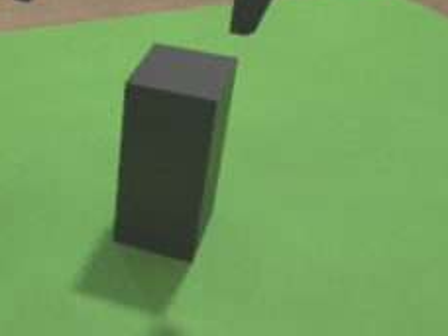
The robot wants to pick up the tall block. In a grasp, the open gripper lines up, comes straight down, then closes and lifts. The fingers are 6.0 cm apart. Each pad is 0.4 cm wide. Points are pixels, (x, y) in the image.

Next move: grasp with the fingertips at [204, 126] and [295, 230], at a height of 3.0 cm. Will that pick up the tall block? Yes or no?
No
